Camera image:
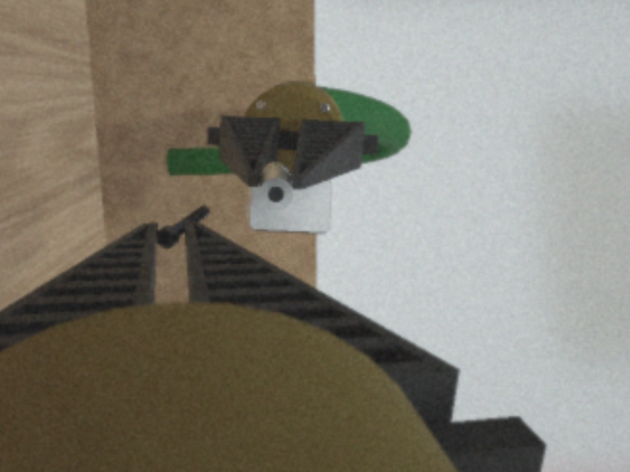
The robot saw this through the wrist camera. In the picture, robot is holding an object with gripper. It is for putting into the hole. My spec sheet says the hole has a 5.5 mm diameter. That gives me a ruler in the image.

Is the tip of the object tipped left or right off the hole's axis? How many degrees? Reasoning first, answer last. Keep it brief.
Tip at (204, 210)
20 mm back along its center line: (176, 231)
If it were straight, that would be at (195, 232)
The difference has a component of 19.9 px left
At about 3.44 px/mm, that's 19.9 / 3.44 = 5.8 mm
Its rear end leans asin(5.8 / 20) = 17° that way, so its tip points right
Answer: Right, 17°
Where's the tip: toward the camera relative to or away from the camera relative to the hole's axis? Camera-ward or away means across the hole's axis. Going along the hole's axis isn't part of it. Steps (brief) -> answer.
Tip at (204, 210), hole at (276, 194)
Gap along the axis ≈ 3.0 mm
Pushed straight in, it lands at (206, 208)
Its miss has a component of 27.1 px away from the camera
Scale that way ≈ 2.87 px/mm
Offset = 27.1 / 2.87 = 9.4 mm
Answer: Away
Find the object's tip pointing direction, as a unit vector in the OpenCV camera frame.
[0.35, -0.23, 0.91]
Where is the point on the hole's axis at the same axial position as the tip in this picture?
(276, 197)
